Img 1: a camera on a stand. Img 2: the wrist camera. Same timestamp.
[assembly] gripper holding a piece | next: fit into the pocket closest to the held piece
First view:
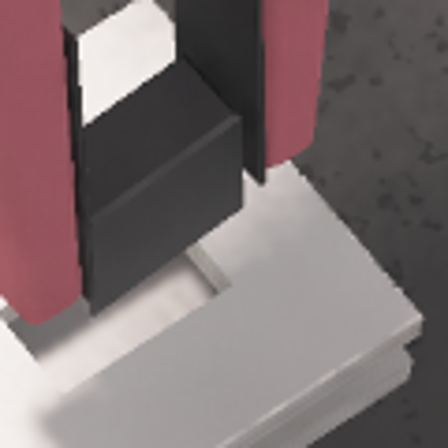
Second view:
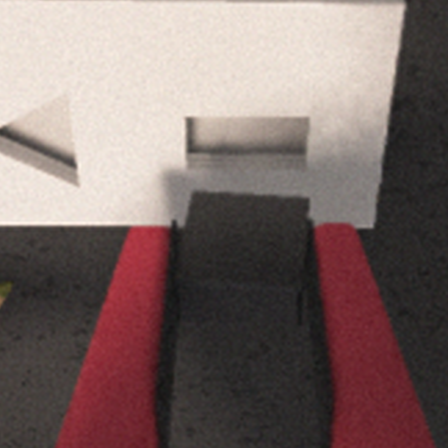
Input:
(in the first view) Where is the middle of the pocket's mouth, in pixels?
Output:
(114, 298)
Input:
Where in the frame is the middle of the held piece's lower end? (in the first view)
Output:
(139, 233)
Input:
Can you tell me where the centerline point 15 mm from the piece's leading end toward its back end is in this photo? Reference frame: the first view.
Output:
(136, 169)
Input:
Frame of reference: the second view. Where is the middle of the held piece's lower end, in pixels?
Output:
(251, 212)
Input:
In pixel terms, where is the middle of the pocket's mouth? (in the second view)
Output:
(246, 144)
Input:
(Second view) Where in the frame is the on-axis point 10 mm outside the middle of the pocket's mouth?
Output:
(247, 179)
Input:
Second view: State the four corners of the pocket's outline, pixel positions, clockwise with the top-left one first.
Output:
(184, 116), (310, 117), (306, 170), (186, 169)
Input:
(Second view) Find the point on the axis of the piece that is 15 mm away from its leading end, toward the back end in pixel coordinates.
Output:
(242, 275)
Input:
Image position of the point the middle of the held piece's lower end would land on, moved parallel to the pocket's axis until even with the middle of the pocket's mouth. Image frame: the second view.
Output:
(249, 152)
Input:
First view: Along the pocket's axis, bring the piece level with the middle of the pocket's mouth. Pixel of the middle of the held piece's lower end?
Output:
(129, 308)
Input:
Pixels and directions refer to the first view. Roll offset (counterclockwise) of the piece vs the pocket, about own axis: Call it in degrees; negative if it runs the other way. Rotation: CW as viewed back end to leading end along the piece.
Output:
1
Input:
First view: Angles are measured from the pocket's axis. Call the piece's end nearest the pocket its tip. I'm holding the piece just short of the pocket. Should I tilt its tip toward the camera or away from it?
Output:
Toward the camera.
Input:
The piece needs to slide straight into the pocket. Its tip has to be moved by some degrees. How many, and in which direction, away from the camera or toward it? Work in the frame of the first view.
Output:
4 degrees, toward the camera.
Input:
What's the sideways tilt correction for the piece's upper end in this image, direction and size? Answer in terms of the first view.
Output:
Right, 4°
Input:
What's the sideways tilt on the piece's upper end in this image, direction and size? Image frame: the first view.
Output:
Left, 4°
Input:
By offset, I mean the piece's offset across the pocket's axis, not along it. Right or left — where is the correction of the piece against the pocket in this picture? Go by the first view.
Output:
Left
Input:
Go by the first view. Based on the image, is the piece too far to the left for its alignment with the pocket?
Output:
No
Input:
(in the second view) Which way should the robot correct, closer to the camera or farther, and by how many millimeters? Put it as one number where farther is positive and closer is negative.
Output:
-1.8 mm
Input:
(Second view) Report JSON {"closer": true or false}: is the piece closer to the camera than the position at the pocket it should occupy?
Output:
{"closer": false}
